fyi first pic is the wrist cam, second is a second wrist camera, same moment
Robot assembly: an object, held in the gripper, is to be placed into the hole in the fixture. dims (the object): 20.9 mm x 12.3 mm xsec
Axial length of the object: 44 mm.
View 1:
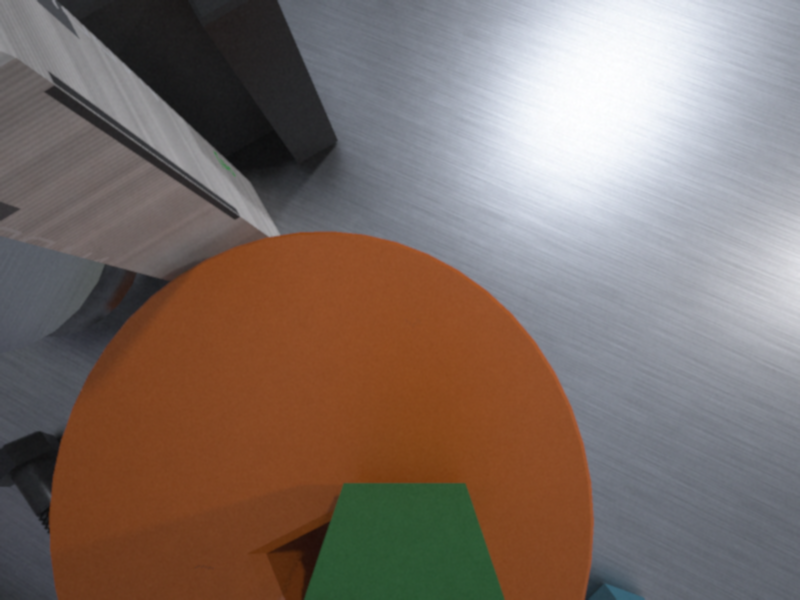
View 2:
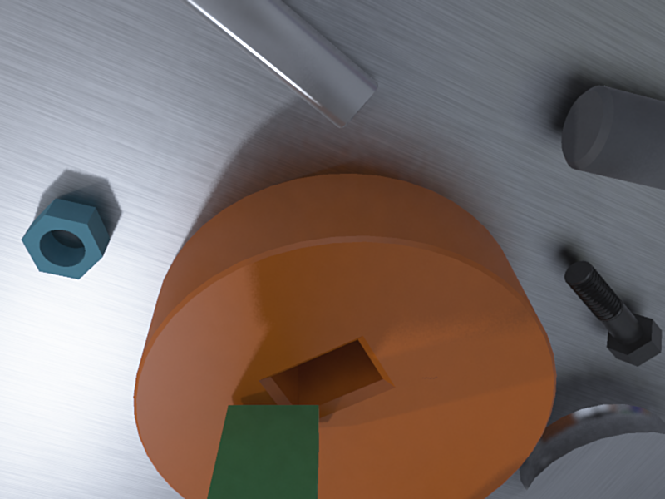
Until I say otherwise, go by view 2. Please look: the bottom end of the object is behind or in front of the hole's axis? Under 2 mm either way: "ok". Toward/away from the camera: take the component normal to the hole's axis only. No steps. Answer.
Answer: behind
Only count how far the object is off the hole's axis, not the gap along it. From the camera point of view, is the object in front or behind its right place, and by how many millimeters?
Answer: Behind, 10.0 mm
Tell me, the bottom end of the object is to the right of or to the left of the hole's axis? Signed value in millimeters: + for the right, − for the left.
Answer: -12.8
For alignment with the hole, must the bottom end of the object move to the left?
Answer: no
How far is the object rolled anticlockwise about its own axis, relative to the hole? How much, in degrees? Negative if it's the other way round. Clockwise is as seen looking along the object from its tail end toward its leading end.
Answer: -27
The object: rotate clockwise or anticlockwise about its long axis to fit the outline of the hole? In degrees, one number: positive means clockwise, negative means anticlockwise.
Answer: -27
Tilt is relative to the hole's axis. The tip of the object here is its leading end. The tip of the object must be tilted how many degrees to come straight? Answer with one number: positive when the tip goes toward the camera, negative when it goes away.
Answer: +7°
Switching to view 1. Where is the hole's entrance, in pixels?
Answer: [333, 568]
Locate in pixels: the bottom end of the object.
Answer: [404, 518]
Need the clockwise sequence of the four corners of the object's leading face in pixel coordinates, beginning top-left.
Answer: [343, 482], [465, 482], [465, 553], [343, 553]
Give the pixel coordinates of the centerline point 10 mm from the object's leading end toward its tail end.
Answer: [404, 556]
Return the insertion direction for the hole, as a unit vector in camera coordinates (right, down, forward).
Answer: [0.06, 0.12, 0.99]
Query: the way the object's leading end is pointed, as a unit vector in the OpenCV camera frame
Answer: [0.00, 0.00, 1.00]
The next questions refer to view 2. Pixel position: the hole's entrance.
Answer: [327, 384]
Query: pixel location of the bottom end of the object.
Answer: [274, 425]
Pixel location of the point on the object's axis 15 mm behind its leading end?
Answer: [268, 471]
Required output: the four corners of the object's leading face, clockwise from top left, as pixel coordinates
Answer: [228, 404], [318, 404], [319, 445], [231, 445]
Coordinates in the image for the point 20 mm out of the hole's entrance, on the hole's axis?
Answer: [333, 452]
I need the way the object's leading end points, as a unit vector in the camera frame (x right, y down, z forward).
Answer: [0.00, -0.42, 0.91]
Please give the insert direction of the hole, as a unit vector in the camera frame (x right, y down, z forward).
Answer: [-0.06, -0.53, 0.85]
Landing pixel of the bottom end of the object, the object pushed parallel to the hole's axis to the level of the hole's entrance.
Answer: [274, 417]
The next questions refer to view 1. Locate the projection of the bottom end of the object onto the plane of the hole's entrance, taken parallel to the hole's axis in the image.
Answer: [405, 511]
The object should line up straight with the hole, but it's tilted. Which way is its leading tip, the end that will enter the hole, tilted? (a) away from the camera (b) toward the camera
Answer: b
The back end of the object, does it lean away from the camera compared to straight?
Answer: Yes
